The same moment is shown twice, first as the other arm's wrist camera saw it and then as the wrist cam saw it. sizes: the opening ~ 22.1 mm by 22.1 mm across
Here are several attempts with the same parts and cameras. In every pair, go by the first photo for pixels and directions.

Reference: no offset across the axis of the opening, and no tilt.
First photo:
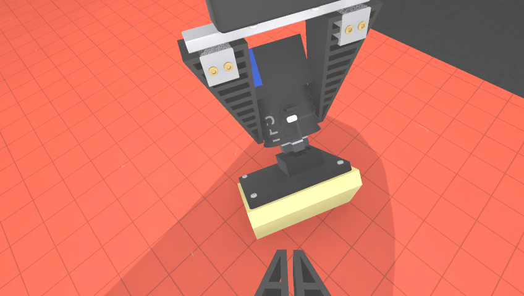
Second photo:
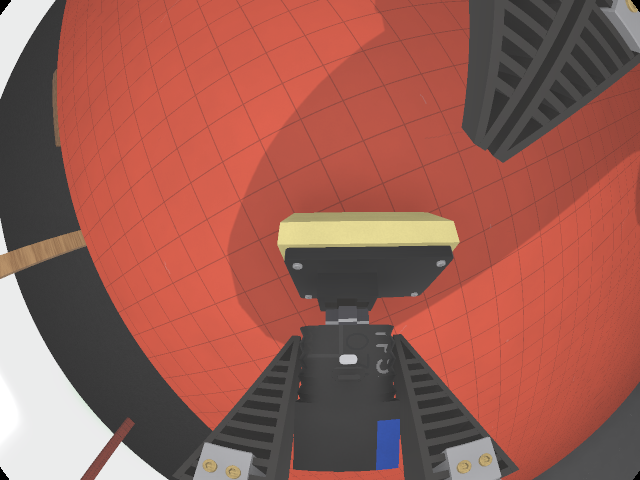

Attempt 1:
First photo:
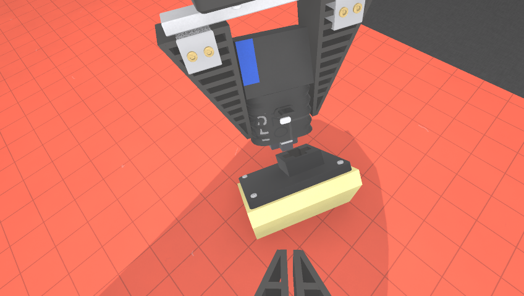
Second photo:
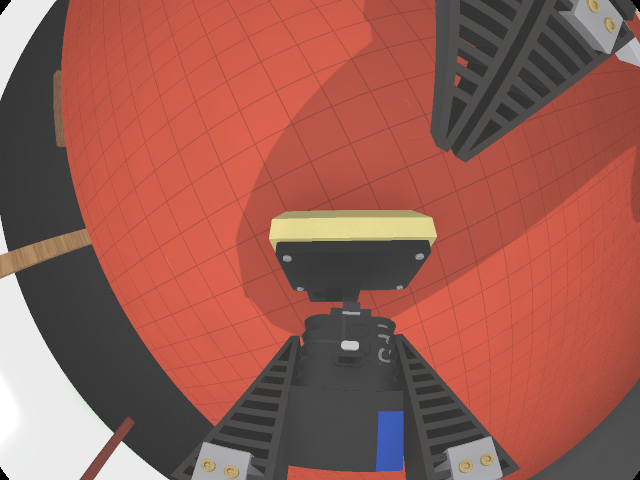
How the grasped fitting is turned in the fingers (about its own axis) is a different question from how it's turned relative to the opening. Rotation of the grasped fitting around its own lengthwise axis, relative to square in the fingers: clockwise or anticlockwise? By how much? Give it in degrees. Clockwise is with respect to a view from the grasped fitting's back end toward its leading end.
clockwise, 1°
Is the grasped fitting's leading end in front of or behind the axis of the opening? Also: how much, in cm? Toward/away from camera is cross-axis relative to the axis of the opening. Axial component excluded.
in front, 0.5 cm
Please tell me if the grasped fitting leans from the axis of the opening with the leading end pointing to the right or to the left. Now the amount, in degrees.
left, 8°
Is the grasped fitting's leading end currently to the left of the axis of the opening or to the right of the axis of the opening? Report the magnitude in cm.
left, 0.8 cm
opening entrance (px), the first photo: x=296, y=152

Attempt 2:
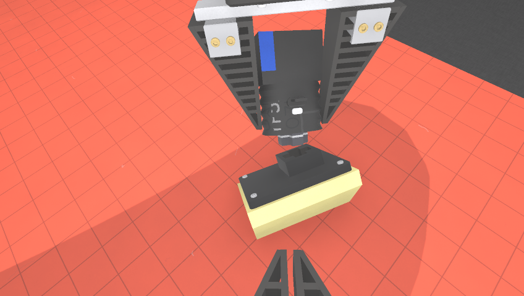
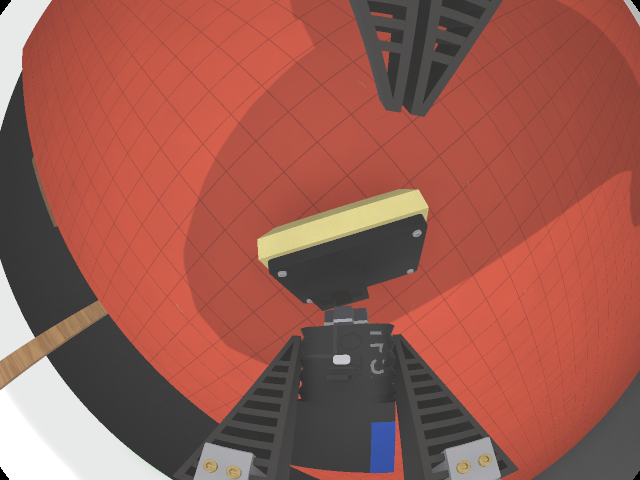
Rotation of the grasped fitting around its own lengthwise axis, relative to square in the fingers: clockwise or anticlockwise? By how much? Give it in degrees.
anticlockwise, 13°
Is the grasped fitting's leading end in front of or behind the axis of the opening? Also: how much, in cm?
in front, 0.2 cm
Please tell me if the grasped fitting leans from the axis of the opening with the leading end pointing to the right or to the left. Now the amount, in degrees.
left, 12°
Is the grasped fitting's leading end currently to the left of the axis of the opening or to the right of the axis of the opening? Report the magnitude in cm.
left, 0.1 cm
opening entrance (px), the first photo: x=296, y=152

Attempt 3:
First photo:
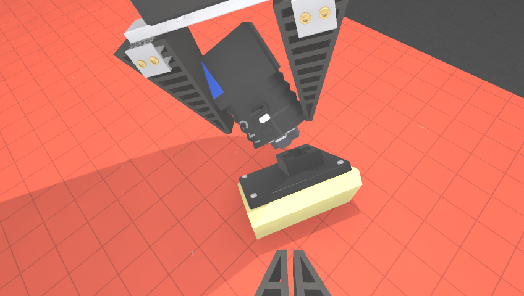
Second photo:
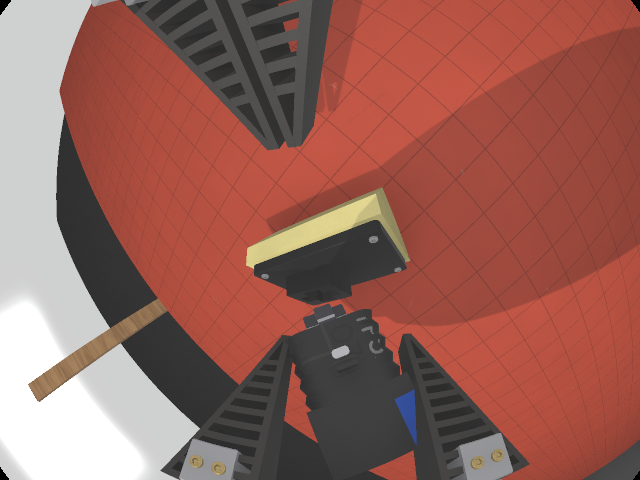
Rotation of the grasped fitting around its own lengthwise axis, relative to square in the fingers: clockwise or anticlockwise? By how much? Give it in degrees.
anticlockwise, 2°
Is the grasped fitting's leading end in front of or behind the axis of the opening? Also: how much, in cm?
in front, 1.3 cm
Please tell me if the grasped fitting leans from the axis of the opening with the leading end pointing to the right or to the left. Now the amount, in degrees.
right, 17°
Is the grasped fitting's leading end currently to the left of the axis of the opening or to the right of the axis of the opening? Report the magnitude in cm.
left, 0.4 cm
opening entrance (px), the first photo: x=296, y=152

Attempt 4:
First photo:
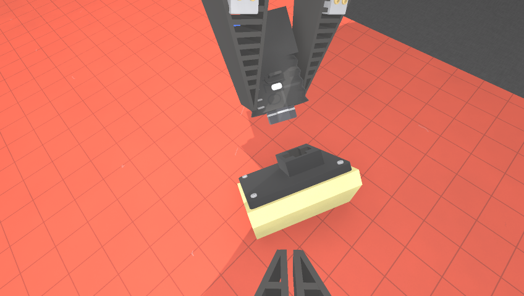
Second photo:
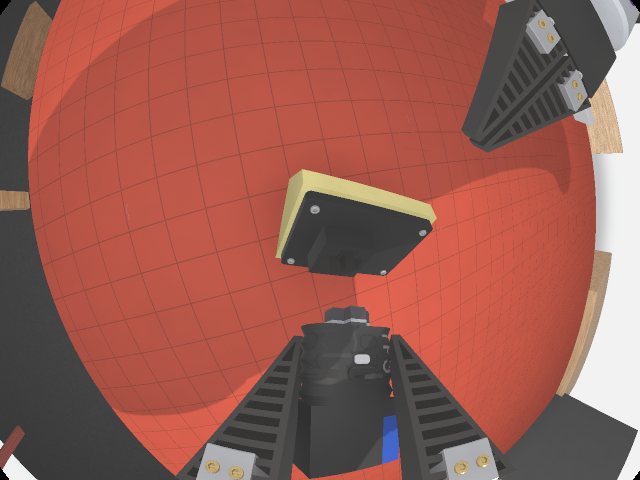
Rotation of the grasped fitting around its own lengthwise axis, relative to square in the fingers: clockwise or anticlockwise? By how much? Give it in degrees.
clockwise, 28°
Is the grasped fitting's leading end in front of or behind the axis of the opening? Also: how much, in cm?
behind, 0.4 cm
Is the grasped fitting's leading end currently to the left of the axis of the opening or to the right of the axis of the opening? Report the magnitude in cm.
left, 0.3 cm
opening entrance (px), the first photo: x=296, y=152
